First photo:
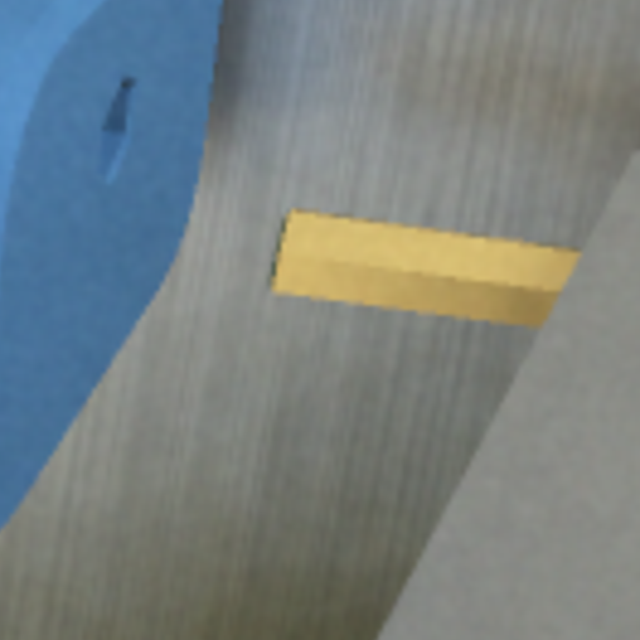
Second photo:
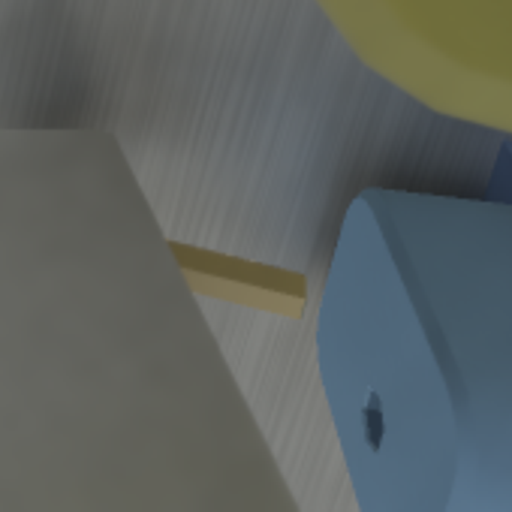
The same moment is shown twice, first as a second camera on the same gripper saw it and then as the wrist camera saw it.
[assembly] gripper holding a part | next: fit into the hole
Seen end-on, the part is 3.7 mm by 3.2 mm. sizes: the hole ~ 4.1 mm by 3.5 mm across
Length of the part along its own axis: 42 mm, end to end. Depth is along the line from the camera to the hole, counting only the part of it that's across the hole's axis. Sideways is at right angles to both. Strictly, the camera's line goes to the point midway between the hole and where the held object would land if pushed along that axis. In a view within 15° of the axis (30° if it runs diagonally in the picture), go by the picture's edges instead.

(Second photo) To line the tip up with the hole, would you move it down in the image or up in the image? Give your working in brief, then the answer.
Tip at (301, 296), hole at (372, 418)
Gap along the axis ≈ 6.0 mm
Pushed straight in, it lands at (374, 304)
Its miss has a component of 115.0 px up in the image
Scale that way ≈ 14.53 px/mm
Offset = 115.0 / 14.53 = 7.9 mm
Answer: down
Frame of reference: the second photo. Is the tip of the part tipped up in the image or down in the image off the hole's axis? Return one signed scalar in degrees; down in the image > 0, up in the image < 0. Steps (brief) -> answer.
Tip at (301, 296)
10 mm back along its center line: (180, 265)
If it were straight, that would be at (179, 281)
The difference has a component of 17.0 px up in the image
At about 13.87 px/mm, that's 17.0 / 13.87 = 1.2 mm
Its rear end leans asin(1.2 / 10) = 7° that way, so its tip points down in the image
Answer: +7
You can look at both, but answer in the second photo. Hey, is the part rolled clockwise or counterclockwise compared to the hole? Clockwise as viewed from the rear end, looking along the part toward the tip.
counterclockwise
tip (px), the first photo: (277, 248)
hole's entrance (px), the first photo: (118, 130)
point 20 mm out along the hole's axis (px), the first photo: (608, 196)
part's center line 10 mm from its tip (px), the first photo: (506, 280)
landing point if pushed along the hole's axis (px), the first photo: (138, 230)
